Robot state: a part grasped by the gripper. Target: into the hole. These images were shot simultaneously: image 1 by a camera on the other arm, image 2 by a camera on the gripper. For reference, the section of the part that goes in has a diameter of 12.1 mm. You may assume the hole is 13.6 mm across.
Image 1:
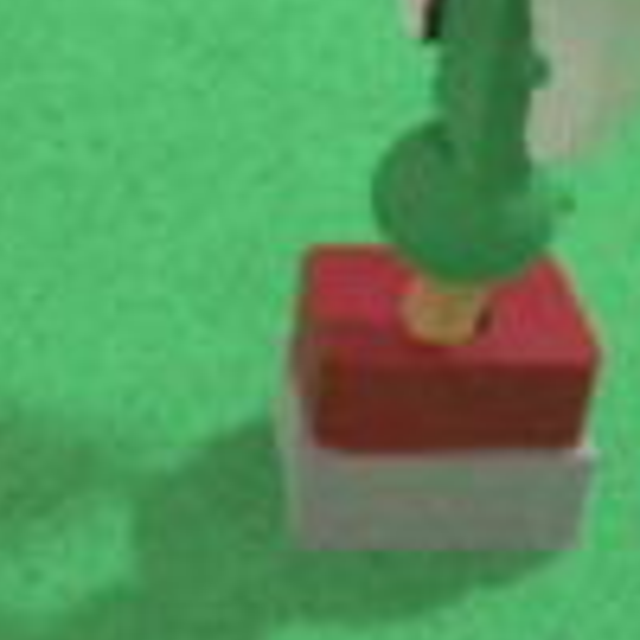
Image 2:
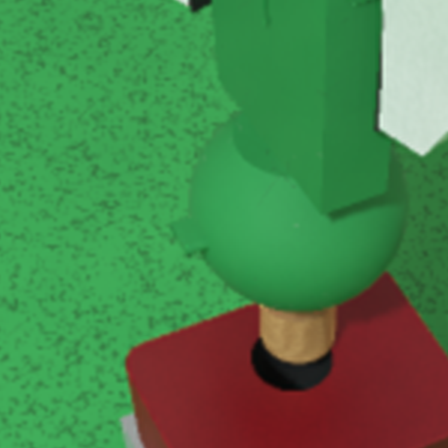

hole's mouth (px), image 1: (450, 315)
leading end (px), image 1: (439, 322)
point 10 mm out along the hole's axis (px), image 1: (459, 265)
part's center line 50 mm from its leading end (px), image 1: (492, 62)
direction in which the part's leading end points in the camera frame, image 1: [-0.02, 0.74, 0.67]
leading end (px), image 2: (298, 336)
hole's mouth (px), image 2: (292, 357)
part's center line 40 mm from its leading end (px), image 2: (298, 101)
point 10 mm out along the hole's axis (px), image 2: (294, 314)
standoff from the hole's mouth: 0.6 mm
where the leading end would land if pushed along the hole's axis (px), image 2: (298, 338)
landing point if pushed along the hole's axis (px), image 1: (439, 325)
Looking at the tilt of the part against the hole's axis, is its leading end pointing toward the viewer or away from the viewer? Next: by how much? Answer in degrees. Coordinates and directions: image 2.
toward, 3°
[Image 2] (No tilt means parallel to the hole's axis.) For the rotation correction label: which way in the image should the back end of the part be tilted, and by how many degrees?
Right, 3°
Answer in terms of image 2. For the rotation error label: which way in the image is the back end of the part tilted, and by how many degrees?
Left, 3°
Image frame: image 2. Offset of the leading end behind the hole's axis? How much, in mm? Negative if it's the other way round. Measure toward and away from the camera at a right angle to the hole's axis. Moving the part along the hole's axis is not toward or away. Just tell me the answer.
4.1
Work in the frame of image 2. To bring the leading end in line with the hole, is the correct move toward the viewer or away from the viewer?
toward
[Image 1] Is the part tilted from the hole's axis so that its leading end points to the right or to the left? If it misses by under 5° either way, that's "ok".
ok
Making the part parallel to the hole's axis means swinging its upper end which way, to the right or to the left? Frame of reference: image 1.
left
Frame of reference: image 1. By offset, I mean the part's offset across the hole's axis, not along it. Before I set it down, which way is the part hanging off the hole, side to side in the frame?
Left
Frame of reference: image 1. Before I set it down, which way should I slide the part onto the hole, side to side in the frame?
Right
